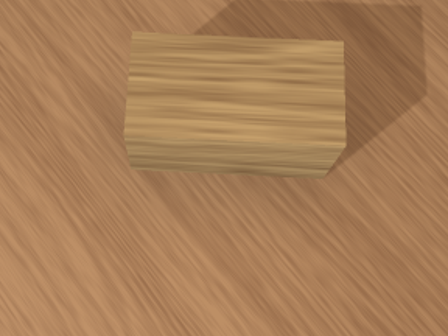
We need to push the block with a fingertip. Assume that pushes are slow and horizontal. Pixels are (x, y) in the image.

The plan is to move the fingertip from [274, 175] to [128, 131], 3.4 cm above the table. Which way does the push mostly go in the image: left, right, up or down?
left

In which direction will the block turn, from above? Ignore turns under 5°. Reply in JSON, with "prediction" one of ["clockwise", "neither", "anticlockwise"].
{"prediction": "clockwise"}
